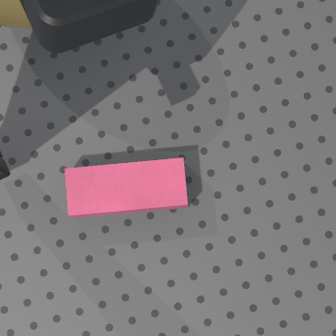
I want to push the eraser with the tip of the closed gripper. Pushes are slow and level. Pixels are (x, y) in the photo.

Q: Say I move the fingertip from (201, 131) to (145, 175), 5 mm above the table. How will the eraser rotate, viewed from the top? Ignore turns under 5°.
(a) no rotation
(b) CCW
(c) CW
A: c
